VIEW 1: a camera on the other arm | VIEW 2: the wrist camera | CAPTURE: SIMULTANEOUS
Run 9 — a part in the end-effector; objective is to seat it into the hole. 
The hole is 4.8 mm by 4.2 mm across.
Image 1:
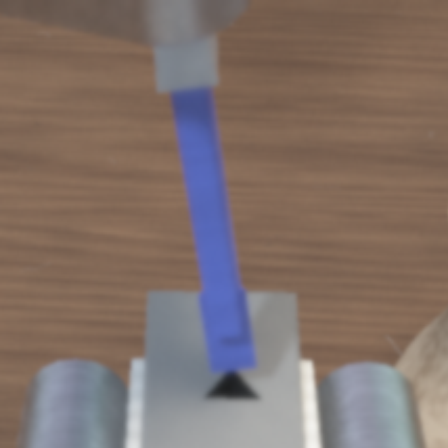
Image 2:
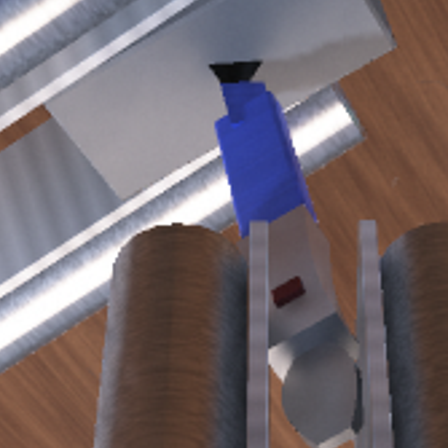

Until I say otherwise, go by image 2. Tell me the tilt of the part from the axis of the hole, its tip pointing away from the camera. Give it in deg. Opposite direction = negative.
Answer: 9
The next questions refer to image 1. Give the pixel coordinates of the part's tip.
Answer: (234, 362)
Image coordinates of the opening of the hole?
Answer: (232, 387)
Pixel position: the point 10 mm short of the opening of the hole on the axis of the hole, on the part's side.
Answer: (235, 294)
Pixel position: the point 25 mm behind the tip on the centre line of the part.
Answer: (191, 89)
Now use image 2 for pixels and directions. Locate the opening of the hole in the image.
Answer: (235, 76)
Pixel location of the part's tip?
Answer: (241, 93)
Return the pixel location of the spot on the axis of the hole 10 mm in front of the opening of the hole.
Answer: (253, 141)
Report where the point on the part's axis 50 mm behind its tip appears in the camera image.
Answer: (330, 414)
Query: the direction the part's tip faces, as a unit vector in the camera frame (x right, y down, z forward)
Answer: [-0.15, -0.62, 0.77]
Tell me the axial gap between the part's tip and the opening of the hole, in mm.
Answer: 2.7 mm
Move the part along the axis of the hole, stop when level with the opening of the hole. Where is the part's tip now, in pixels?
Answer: (237, 76)
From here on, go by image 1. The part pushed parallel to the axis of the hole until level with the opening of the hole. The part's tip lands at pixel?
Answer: (233, 386)
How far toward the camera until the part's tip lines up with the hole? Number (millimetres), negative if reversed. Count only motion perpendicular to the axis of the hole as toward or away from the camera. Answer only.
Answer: 0.1
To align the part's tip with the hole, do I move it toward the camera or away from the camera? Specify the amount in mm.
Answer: Toward, 0.1 mm
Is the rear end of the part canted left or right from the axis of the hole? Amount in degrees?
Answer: Left, 9°
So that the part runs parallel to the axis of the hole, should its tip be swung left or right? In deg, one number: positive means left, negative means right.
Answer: 9
